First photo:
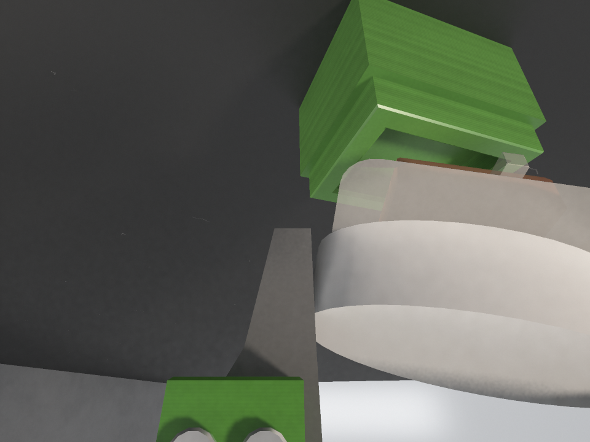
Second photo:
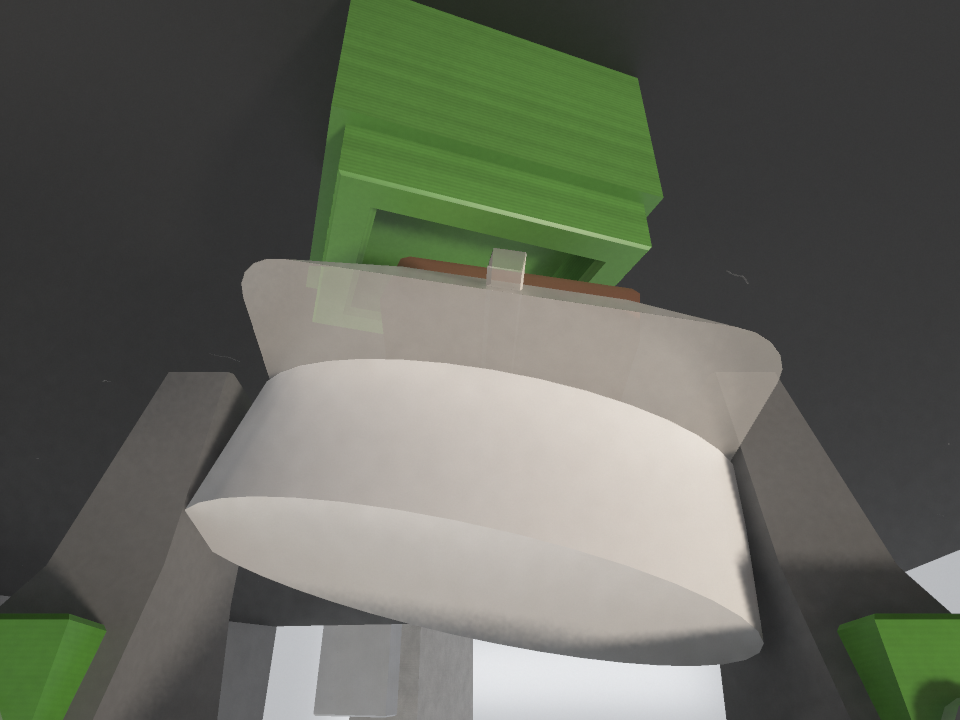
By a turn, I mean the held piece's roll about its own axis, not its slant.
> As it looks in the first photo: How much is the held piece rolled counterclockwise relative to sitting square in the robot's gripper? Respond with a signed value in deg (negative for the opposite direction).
-2
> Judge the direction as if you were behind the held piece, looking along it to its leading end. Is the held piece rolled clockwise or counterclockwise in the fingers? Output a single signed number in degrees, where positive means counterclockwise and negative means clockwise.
-2
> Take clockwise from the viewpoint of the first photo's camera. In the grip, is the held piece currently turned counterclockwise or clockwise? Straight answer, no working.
clockwise
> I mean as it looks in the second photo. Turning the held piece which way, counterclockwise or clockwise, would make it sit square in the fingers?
counterclockwise
